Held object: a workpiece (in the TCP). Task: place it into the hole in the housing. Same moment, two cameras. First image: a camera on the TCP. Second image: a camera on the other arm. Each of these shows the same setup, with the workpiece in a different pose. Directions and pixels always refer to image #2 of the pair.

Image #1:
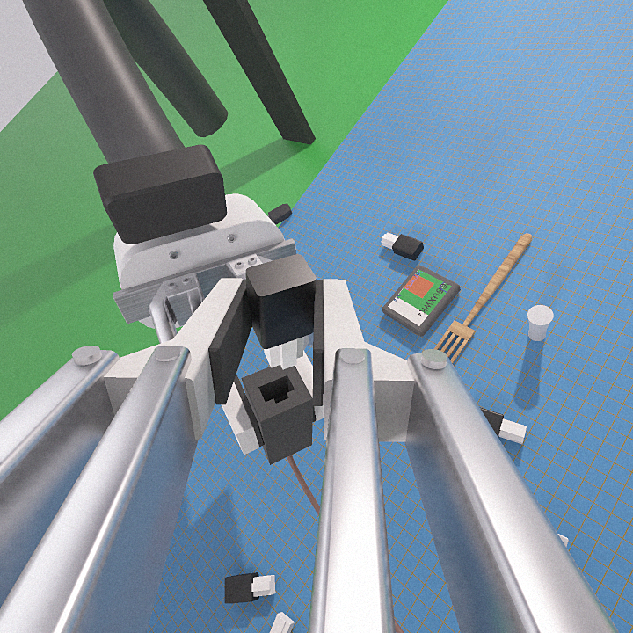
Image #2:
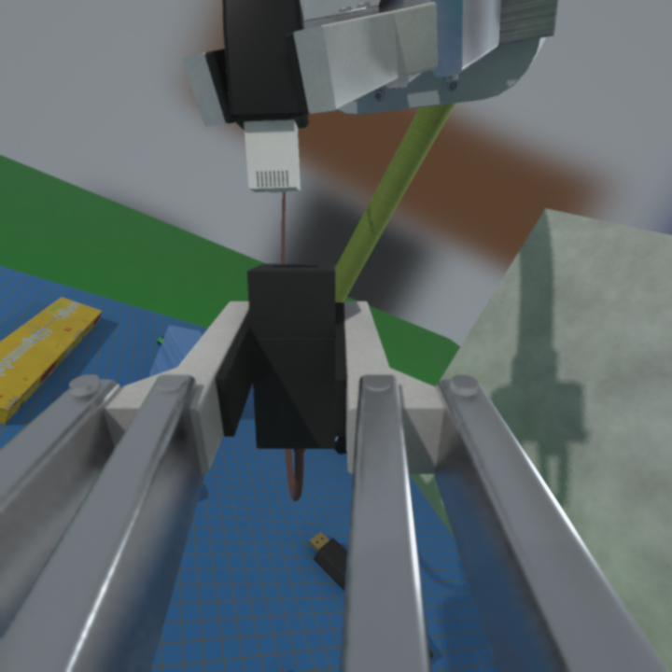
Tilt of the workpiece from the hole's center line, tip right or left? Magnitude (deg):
Right, 2 degrees
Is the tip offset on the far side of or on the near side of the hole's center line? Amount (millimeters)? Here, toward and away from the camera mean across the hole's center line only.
Near side, 1 mm
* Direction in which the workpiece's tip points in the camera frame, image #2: [0.03, 0.97, 0.24]

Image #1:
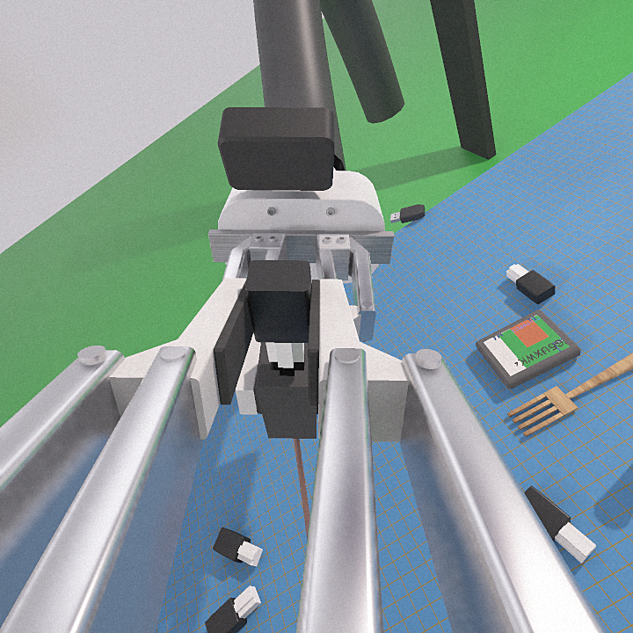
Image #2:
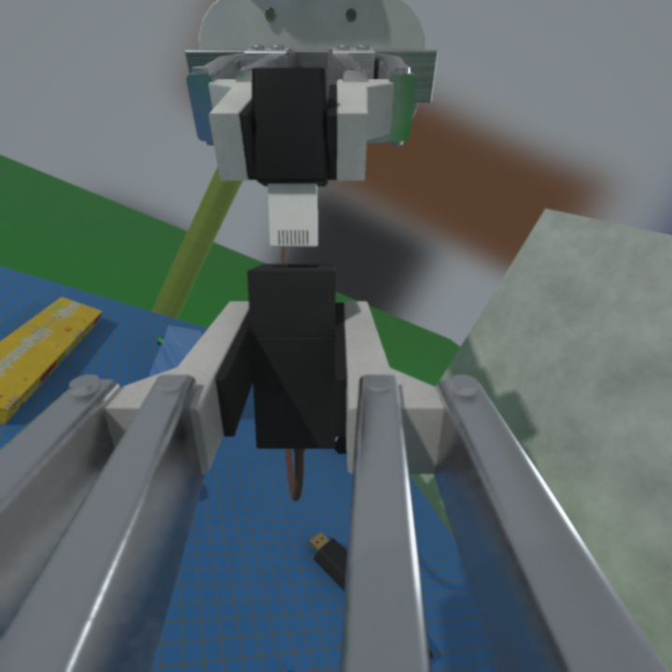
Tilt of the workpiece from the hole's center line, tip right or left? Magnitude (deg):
0 degrees
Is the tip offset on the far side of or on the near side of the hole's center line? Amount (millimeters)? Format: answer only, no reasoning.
0 mm
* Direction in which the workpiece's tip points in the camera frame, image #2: [0.00, 0.97, 0.24]

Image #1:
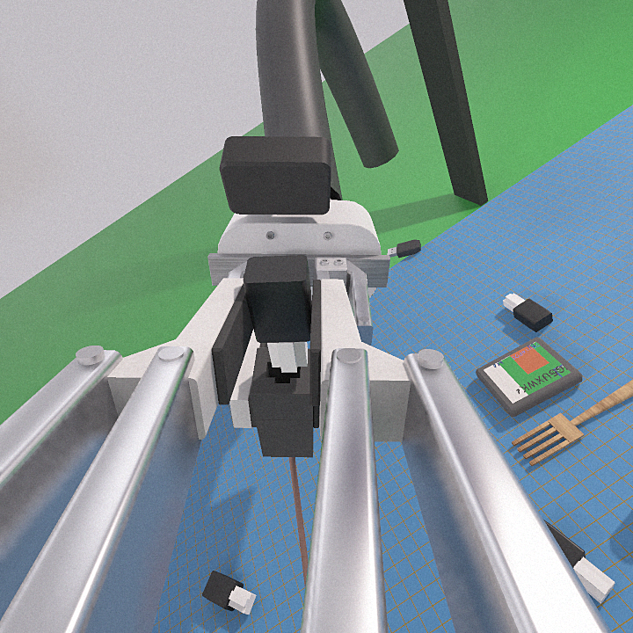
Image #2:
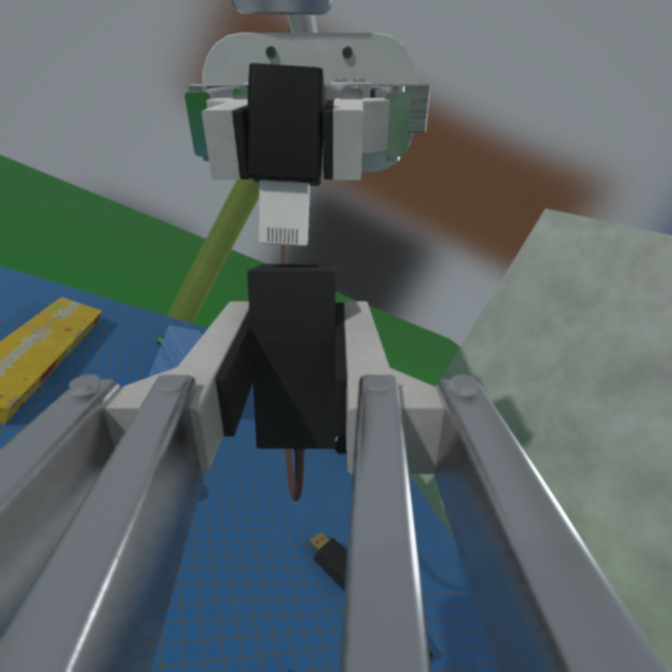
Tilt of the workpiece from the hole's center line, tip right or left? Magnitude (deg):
Left, 3 degrees
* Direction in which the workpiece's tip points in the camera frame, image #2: [-0.06, 0.97, 0.25]
